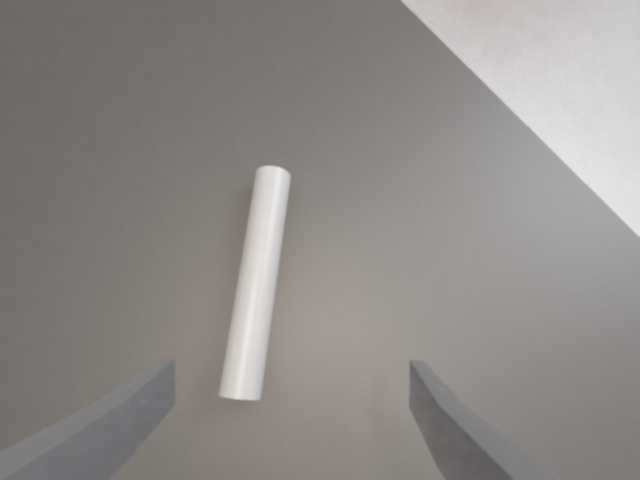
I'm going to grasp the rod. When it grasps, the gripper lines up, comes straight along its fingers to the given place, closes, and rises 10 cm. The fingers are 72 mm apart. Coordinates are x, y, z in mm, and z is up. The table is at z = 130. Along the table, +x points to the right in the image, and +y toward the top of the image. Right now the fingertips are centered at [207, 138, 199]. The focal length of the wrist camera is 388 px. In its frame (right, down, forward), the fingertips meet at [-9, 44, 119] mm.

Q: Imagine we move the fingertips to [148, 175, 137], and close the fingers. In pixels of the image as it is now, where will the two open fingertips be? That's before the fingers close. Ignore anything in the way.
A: [109, 298] and [256, 299]

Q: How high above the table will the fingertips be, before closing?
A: 7 mm

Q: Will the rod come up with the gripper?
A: No.

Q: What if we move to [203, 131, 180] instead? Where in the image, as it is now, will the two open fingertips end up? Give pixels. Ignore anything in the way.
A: [181, 403] and [387, 405]

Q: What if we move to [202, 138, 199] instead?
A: [160, 381] and [394, 384]

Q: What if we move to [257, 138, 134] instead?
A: [333, 376] and [488, 378]
